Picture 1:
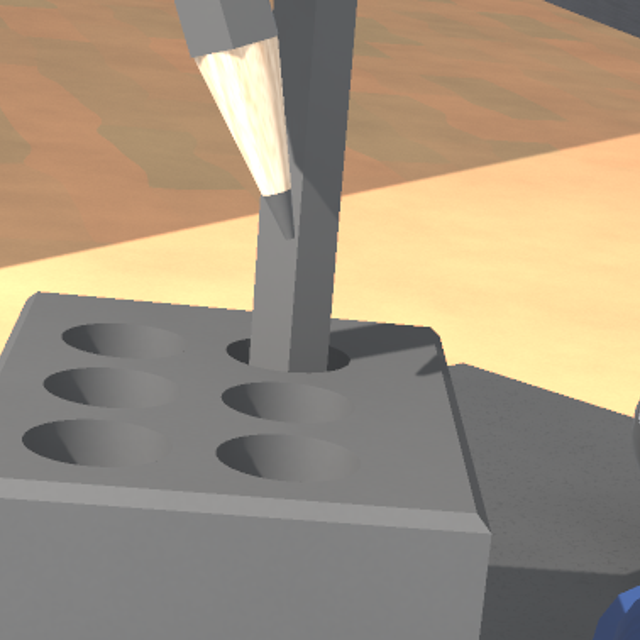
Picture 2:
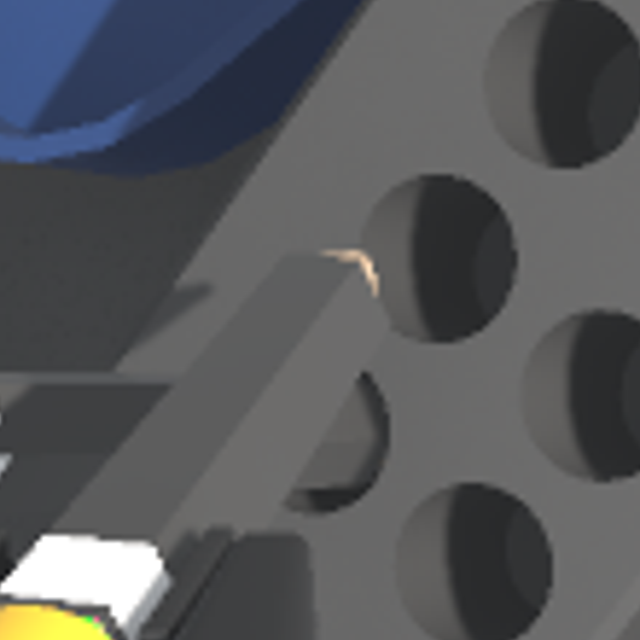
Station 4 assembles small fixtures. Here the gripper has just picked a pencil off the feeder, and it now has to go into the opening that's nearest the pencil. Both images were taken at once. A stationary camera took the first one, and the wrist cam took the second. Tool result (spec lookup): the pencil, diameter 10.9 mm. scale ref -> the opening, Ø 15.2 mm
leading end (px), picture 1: (290, 238)
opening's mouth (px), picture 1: (288, 402)
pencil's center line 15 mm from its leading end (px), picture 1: (251, 103)
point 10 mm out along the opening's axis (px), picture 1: (295, 316)
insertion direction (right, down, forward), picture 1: [-0.13, 0.92, 0.38]
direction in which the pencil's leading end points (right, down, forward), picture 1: [0.23, 0.90, 0.37]
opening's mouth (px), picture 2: (436, 259)
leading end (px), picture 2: (363, 257)
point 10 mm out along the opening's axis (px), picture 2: (393, 254)
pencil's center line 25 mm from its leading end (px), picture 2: (311, 328)
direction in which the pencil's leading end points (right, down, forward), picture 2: [0.00, -0.32, 0.95]
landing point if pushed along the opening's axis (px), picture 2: (447, 266)
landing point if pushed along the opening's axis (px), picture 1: (278, 401)
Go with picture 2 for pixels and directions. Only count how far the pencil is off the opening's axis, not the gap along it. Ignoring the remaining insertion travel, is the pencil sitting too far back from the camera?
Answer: No.
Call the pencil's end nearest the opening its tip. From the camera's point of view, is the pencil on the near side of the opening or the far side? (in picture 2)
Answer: The near side.
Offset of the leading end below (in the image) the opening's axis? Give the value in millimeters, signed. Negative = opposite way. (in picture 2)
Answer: 1
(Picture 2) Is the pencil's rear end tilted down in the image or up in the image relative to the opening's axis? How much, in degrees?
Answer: 13 degrees down
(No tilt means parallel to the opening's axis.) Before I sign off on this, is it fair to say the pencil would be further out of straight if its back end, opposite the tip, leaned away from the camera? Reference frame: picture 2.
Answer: No
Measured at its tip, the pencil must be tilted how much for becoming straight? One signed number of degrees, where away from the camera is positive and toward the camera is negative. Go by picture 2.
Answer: -16°
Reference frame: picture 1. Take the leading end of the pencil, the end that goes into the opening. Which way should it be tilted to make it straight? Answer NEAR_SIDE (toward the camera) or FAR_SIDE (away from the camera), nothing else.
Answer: FAR_SIDE
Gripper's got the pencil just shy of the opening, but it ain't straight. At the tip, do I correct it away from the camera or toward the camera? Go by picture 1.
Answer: Away
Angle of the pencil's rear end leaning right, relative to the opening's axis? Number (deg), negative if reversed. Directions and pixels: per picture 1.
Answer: -20
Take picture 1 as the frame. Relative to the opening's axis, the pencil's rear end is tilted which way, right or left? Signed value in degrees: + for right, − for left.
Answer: -20
